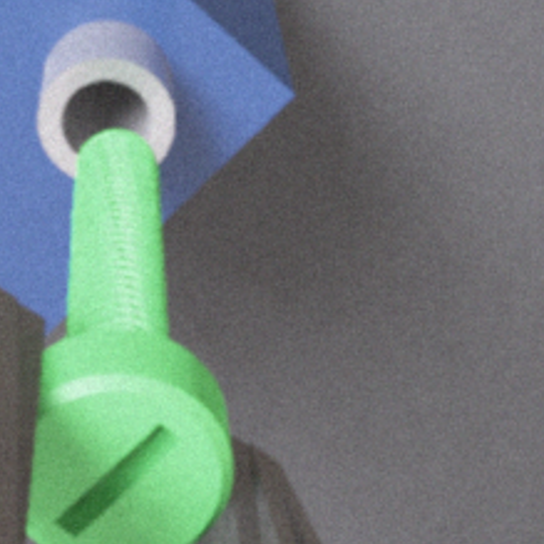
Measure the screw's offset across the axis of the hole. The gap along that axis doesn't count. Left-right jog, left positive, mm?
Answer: 1 mm
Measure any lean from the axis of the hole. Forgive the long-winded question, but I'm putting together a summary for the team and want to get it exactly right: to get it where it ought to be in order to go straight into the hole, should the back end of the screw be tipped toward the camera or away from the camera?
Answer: Away
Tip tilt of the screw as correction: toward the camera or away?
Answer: As correction, the tip should be tilted 3° toward the camera.
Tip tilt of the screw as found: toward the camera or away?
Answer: As found, the tip is tilted 3° away from the camera.
